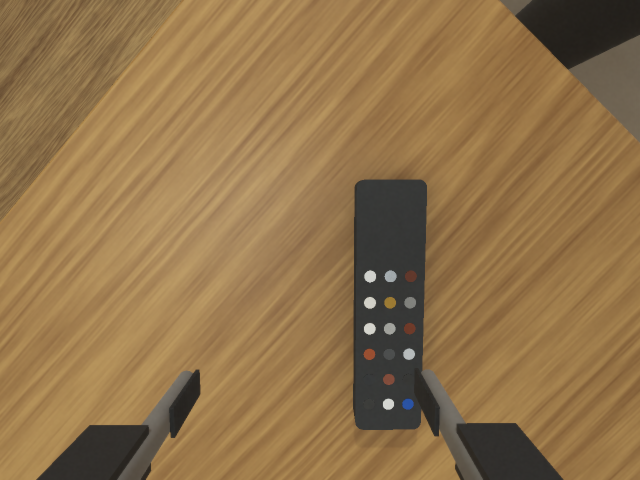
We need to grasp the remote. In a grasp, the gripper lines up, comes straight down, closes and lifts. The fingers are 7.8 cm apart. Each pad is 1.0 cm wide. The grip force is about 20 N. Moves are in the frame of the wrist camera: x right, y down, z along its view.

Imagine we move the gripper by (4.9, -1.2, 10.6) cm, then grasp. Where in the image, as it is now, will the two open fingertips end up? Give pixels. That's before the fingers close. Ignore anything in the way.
(328, 304) and (454, 303)

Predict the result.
It's held firmly, and lifts cleanly.

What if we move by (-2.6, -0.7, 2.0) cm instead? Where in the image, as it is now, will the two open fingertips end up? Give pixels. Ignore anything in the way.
(151, 347) and (340, 346)

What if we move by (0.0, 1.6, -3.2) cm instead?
(168, 474) and (439, 472)

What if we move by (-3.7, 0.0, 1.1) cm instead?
(113, 371) and (312, 370)

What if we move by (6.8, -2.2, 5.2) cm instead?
(369, 299) and (528, 298)

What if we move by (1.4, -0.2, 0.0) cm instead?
(237, 375) and (451, 374)

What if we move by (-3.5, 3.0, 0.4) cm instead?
(111, 458) and (318, 457)

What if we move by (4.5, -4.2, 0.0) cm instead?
(324, 266) and (537, 265)

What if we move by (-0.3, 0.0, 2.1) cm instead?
(208, 364) and (396, 363)
